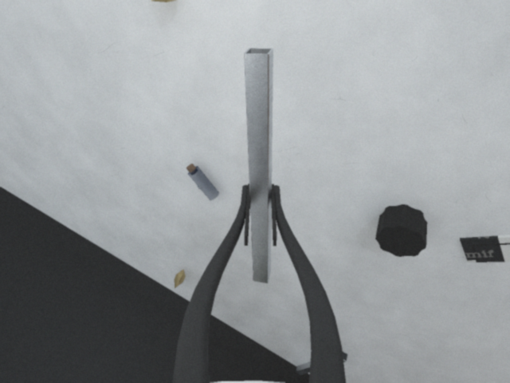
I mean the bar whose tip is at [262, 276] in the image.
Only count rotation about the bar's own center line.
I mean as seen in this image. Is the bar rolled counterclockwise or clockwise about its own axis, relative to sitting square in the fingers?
Clockwise
